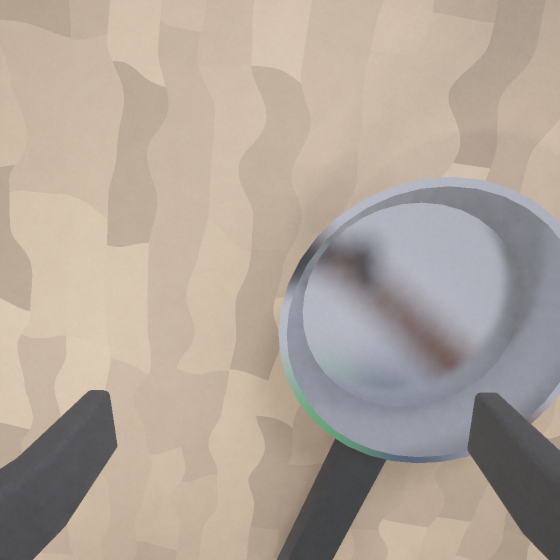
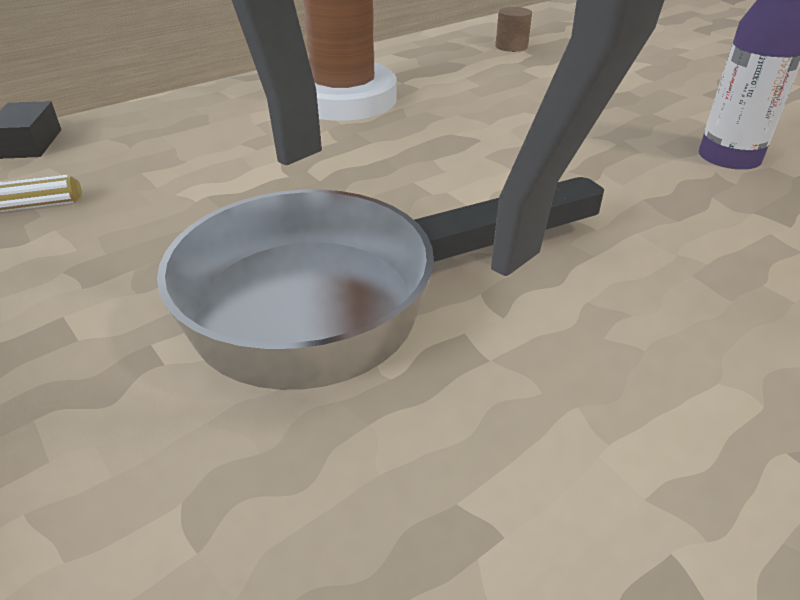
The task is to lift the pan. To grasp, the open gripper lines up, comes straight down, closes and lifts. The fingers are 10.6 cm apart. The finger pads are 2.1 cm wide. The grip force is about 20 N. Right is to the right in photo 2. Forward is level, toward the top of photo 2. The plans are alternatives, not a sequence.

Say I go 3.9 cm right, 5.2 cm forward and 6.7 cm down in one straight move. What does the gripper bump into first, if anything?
The pan

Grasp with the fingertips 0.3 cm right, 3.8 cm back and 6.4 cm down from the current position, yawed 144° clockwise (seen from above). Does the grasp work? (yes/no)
no

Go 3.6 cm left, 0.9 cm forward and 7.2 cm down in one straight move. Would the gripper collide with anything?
No.

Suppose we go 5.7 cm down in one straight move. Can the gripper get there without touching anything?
Yes

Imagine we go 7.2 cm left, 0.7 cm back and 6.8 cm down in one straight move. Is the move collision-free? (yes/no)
no
